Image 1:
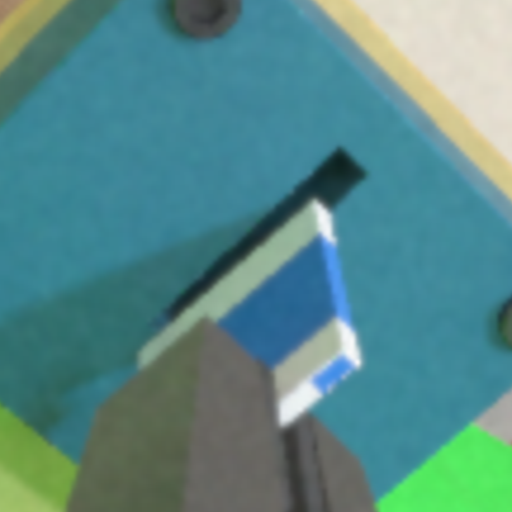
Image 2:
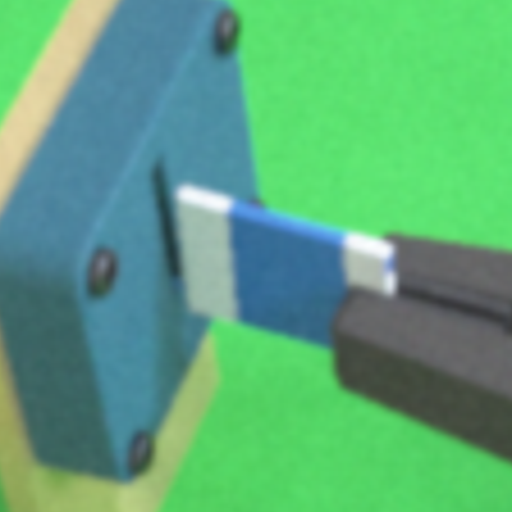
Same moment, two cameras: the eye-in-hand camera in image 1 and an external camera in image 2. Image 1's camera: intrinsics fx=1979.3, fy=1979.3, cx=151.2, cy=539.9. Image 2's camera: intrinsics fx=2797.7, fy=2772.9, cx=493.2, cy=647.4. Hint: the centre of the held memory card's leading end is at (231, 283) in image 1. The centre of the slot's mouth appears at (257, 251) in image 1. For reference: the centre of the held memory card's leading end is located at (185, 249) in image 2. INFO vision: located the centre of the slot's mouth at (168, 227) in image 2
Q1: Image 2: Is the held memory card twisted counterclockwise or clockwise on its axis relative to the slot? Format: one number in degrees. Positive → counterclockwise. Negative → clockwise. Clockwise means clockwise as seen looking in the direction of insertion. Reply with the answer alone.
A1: -1
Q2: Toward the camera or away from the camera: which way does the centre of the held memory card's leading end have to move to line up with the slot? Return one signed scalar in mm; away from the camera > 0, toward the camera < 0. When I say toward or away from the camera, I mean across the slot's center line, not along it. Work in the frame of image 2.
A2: -2.7
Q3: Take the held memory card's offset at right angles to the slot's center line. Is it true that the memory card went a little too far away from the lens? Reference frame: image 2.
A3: Yes
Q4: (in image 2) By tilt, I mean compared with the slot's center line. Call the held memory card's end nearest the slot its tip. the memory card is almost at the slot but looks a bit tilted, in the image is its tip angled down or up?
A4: its tip is angled up.
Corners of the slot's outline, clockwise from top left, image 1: (151, 323), (339, 147), (368, 176), (180, 349)
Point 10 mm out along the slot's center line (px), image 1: (270, 295)
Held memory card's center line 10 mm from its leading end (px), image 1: (236, 328)
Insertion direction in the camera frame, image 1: [-0.08, -0.55, 0.83]
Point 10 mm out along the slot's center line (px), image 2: (233, 240)
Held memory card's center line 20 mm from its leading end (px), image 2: (312, 286)
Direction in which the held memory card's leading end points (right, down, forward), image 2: [-0.94, -0.29, 0.19]
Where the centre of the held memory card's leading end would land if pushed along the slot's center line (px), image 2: (170, 246)
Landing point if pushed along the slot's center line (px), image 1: (229, 274)
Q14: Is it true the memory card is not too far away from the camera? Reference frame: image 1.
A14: No
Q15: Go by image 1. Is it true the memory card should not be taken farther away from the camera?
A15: Yes
